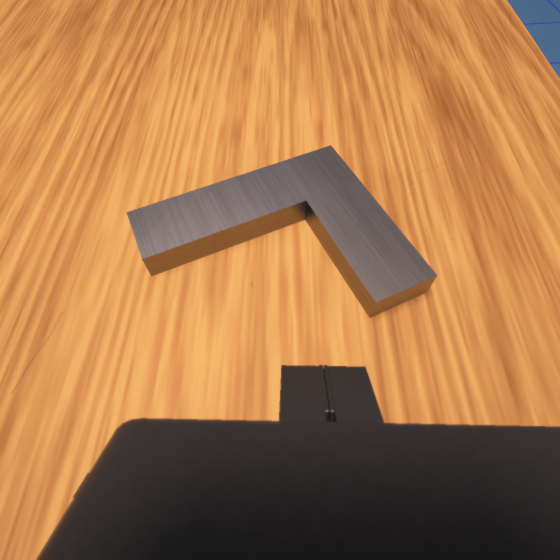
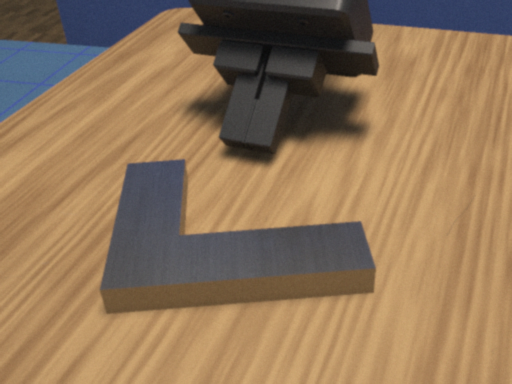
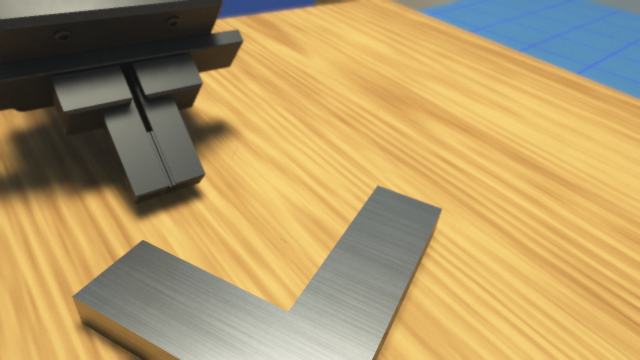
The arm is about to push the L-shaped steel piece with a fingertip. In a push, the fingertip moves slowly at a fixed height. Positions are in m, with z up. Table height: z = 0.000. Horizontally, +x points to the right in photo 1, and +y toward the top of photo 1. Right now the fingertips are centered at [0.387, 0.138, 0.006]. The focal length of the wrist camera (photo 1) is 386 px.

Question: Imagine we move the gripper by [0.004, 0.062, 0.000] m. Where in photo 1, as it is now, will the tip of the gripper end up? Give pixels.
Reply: [324, 218]

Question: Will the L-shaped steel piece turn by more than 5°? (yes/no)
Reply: yes

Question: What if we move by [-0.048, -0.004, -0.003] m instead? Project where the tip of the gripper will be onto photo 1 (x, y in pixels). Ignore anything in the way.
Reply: [162, 394]
